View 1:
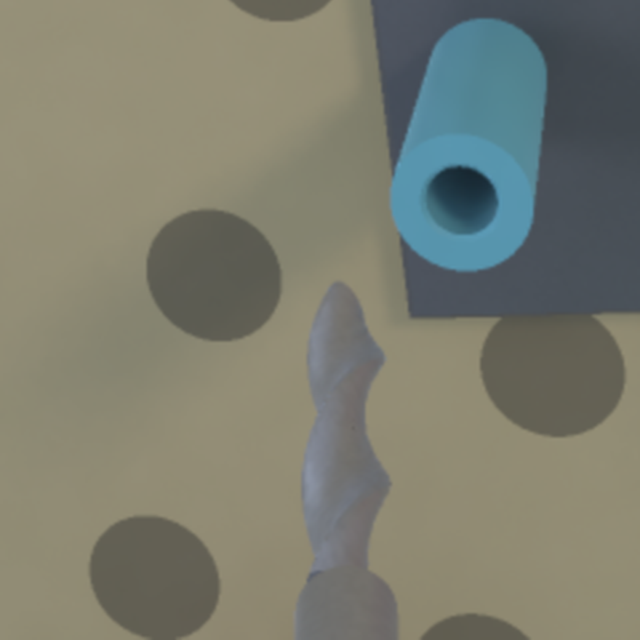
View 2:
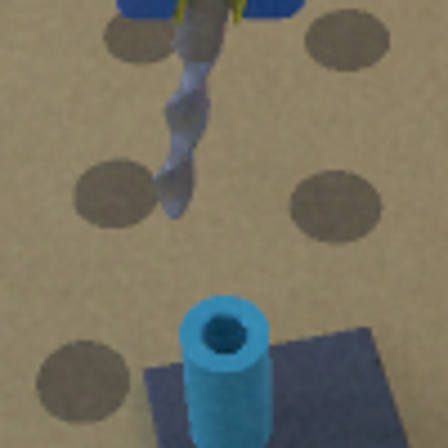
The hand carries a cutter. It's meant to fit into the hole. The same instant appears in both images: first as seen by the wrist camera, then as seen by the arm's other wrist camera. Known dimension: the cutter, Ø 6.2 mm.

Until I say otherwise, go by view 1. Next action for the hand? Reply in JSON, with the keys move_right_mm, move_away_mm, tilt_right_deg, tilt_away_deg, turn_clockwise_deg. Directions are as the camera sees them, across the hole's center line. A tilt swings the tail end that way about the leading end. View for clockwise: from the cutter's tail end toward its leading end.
{"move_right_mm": 7.4, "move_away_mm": 3.0, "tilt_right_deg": -9, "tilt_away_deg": 2, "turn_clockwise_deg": 0}
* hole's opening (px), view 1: [461, 202]
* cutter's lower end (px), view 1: [346, 315]
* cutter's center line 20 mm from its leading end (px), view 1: [346, 466]
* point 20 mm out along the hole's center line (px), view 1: [440, 304]
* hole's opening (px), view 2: [224, 333]
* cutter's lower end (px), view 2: [169, 204]
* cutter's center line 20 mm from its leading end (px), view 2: [185, 117]
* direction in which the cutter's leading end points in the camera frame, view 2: [0.01, 0.57, 0.82]
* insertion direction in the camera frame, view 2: [0.17, 0.56, 0.81]
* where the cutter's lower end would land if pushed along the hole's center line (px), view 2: [181, 312]
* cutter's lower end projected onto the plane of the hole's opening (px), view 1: [397, 154]
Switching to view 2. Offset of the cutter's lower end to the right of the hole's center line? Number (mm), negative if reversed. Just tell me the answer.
-6.6
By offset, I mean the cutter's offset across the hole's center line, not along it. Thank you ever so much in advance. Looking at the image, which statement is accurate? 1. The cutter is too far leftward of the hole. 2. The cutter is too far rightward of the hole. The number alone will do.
1
